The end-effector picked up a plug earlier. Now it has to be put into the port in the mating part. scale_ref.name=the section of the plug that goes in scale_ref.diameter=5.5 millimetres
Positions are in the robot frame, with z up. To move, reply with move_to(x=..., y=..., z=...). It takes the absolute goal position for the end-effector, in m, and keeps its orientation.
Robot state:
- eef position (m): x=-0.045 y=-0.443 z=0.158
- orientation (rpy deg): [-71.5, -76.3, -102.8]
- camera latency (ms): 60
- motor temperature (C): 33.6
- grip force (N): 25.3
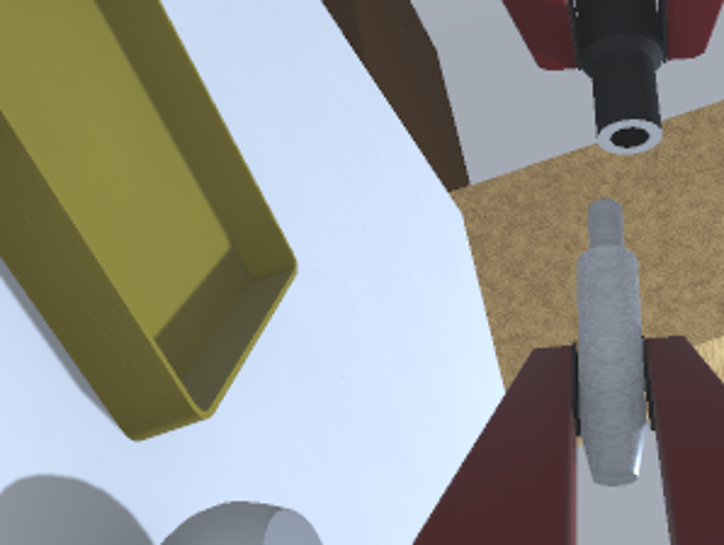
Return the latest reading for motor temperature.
33.6 C
